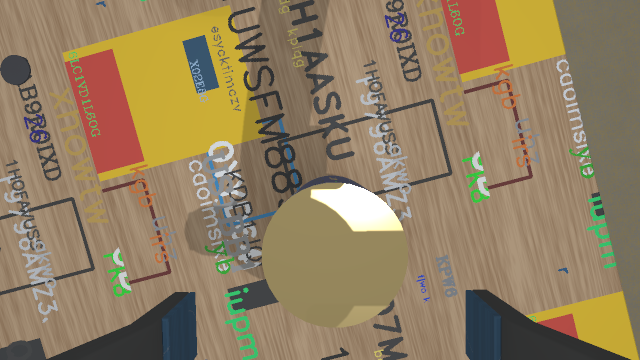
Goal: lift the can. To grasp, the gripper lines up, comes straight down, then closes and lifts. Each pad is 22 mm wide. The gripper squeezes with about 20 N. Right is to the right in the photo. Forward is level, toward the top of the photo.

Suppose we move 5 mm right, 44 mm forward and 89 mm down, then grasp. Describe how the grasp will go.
It slips out as the fingers close.

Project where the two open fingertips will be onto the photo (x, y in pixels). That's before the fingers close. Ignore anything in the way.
(259, 181) and (417, 178)

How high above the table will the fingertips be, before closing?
84 mm

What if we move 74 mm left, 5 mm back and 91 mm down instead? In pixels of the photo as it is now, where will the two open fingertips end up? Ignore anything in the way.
(127, 263) and (279, 262)

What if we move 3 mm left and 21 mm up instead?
(160, 355) and (483, 354)

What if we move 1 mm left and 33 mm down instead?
(222, 289) and (433, 287)

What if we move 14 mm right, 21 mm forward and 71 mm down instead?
(269, 226) and (441, 224)
